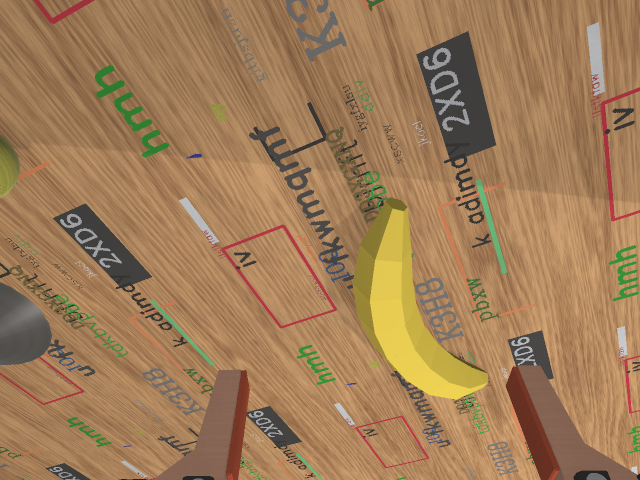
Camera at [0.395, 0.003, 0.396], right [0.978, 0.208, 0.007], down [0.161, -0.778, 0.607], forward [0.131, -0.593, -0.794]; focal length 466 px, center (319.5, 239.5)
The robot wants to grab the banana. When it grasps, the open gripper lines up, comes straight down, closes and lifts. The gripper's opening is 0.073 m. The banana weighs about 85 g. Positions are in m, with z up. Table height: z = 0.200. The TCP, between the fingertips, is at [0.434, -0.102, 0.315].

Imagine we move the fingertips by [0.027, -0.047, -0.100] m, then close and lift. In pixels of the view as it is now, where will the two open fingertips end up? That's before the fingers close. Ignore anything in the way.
[312, 277] and [453, 275]

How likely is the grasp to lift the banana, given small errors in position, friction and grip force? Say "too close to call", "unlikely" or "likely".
too close to call

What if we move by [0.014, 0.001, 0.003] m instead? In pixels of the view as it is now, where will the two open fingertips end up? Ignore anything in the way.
[298, 394] and [561, 390]

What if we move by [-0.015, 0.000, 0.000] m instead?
[195, 373] and [459, 369]

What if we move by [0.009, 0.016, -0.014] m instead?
[293, 306] and [548, 302]

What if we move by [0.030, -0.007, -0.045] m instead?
[339, 298] and [534, 295]

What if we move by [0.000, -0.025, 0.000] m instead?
[239, 426] and [473, 423]

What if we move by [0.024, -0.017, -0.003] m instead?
[319, 413] and [550, 409]

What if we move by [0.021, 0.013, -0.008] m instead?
[329, 338] and [586, 335]

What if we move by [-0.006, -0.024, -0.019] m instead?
[228, 373] and [442, 370]
